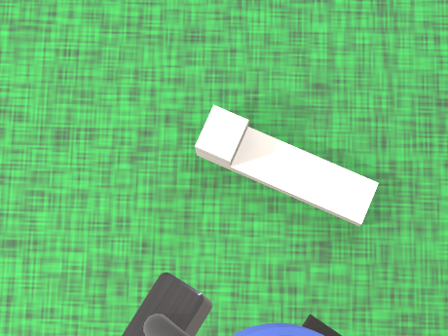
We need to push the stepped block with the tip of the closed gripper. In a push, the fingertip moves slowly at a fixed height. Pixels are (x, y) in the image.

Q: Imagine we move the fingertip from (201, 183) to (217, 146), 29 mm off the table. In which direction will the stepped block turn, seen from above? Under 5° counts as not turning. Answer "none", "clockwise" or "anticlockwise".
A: clockwise
